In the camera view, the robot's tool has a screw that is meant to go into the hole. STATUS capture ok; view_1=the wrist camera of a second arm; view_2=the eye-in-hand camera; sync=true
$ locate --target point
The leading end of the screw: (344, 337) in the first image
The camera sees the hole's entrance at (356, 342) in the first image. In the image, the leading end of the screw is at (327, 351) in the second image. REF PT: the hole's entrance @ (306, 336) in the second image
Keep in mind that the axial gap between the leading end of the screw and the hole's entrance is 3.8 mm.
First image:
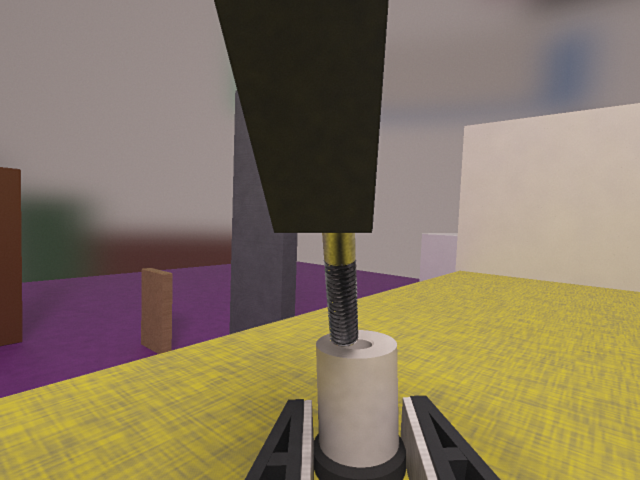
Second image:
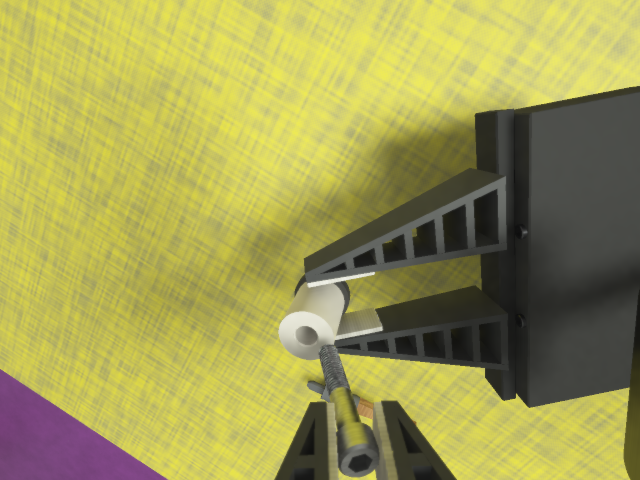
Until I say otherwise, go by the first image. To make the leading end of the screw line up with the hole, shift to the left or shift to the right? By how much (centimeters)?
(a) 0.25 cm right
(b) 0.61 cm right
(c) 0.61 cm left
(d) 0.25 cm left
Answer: a

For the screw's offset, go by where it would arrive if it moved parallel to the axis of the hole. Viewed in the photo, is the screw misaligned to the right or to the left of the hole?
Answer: Left

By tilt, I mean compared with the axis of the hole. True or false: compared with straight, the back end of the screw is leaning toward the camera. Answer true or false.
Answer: true

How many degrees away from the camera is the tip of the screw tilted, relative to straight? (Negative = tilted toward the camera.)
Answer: 21°

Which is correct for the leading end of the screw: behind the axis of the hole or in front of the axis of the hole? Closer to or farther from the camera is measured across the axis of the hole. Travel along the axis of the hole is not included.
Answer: In front

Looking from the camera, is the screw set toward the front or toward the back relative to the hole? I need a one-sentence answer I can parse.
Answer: It is set toward the front.
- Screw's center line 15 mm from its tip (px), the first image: (340, 273)
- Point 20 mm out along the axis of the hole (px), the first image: (353, 254)
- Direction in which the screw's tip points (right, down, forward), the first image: [0.07, 0.91, 0.41]
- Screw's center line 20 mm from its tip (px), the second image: (342, 401)
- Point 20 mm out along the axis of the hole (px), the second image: (287, 381)
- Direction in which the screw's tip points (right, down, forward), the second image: [-0.16, -0.33, 0.93]
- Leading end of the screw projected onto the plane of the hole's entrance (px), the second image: (330, 344)
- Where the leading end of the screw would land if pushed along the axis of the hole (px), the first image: (344, 355)

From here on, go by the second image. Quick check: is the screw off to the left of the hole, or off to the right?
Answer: It's off to the right.

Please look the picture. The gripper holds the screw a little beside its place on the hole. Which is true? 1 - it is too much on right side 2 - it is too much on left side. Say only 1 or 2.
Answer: 1
